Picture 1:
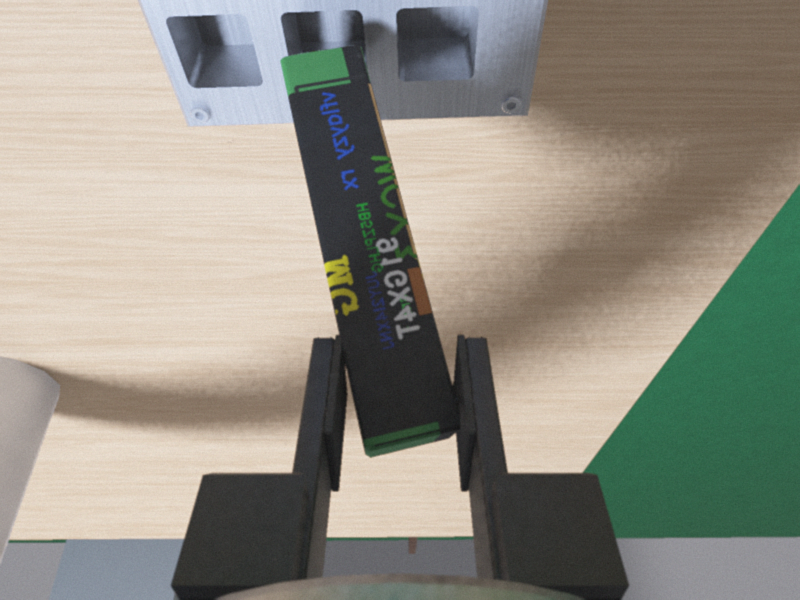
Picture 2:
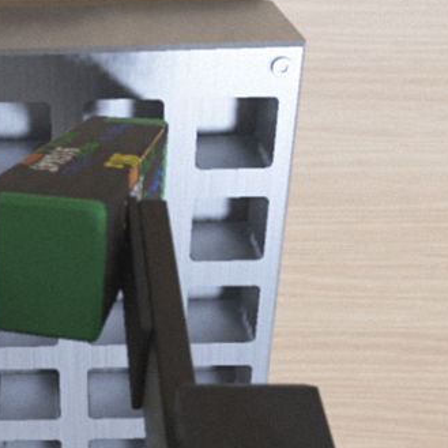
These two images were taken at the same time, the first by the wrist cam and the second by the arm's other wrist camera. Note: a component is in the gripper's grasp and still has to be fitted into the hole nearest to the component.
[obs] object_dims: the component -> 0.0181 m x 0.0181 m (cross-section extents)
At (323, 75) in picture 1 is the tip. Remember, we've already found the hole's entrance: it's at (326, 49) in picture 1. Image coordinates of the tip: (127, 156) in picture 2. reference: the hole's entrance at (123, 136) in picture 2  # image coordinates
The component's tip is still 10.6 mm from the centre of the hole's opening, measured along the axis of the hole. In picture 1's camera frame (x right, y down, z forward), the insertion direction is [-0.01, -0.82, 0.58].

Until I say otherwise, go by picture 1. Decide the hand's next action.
Tilt the component's tail end 16 deg to the left and 14 deg nearer to the camera, pivoting on its tip. Then push it straight in.
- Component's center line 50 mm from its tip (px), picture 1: (370, 272)
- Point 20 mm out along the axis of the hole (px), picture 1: (320, 101)
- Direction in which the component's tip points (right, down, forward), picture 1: [-0.23, -0.92, 0.30]
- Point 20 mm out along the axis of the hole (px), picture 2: (130, 176)
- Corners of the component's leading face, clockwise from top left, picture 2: (93, 118), (165, 123), (161, 194), (90, 188)
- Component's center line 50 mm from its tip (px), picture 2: (84, 205)
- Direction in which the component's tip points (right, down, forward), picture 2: [0.23, -0.16, 0.96]
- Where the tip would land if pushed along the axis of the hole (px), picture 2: (123, 136)
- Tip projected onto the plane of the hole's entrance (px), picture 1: (326, 49)
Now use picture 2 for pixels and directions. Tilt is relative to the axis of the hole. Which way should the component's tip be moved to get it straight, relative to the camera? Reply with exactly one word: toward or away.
toward
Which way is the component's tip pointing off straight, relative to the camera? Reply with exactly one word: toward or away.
away
